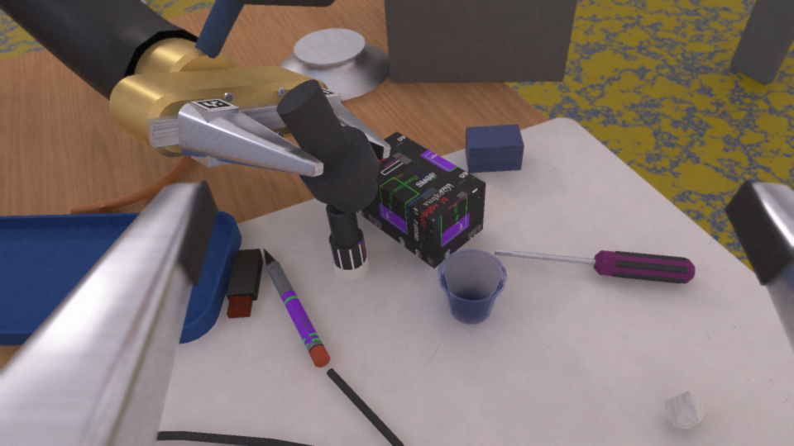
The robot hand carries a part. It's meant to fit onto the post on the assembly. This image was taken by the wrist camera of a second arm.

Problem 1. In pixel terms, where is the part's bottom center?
(355, 193)

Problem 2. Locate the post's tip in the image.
(340, 205)

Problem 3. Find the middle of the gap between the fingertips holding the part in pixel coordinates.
(354, 160)

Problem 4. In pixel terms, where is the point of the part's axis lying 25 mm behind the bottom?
(336, 162)

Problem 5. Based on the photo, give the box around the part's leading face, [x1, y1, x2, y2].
[332, 174, 377, 213]

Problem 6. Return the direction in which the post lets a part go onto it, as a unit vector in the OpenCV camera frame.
[0.06, 0.69, 0.72]

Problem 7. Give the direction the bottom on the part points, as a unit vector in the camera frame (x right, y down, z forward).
[0.30, 0.56, 0.77]

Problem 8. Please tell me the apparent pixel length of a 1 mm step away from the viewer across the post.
1.3

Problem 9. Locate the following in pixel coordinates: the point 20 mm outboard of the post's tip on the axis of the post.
(334, 176)

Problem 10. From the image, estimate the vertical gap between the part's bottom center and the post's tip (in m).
0.004

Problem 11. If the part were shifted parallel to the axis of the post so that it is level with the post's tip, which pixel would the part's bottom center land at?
(356, 199)

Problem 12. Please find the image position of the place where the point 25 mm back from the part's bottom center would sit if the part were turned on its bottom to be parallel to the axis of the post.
(349, 155)

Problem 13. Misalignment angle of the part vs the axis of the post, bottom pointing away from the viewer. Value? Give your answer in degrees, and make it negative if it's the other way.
5.5

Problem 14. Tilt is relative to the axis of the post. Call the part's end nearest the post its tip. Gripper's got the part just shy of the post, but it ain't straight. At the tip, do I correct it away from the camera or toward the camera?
Toward

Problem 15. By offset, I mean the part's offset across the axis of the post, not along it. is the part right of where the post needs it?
yes

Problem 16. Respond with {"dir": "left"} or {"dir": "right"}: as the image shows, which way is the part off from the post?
{"dir": "right"}

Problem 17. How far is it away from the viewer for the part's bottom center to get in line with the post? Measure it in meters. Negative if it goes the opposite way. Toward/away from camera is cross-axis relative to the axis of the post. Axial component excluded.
-0.003

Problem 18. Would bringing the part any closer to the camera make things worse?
No

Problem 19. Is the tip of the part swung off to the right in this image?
Yes.

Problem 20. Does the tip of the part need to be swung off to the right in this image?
No.
